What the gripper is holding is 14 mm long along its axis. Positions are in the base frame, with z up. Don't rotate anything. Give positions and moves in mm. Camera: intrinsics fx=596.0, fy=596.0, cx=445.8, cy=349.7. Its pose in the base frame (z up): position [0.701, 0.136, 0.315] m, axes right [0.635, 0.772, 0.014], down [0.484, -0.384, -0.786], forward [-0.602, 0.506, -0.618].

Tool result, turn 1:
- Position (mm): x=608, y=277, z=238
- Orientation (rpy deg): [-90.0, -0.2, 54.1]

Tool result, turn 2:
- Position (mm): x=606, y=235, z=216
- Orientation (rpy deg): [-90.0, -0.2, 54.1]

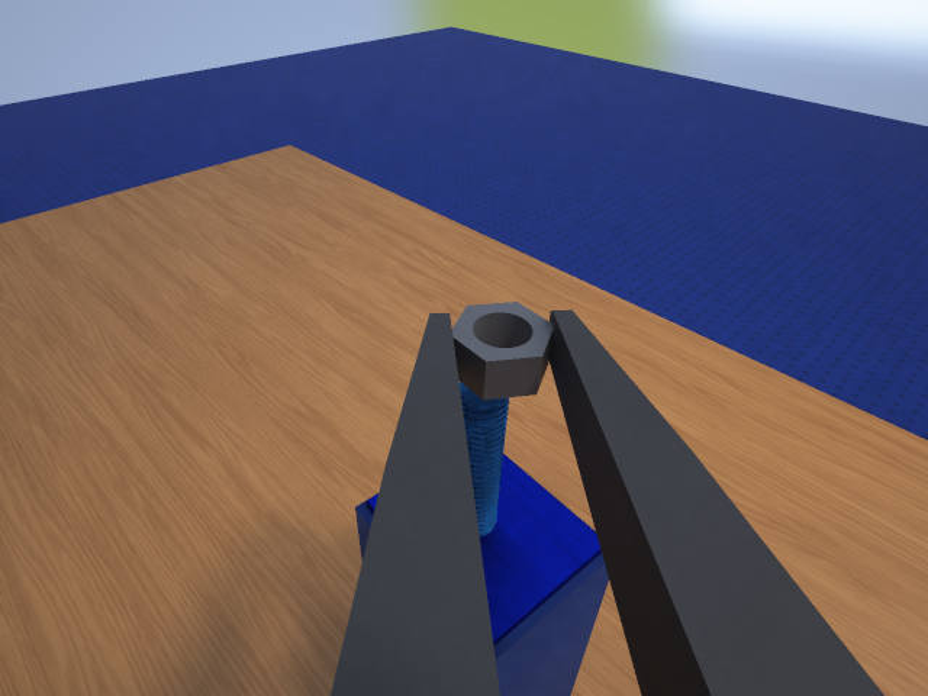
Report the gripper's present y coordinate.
235
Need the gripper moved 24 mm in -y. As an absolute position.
x=606, y=211, z=216
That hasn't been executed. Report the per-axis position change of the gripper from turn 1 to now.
x=-2, y=-42, z=-22
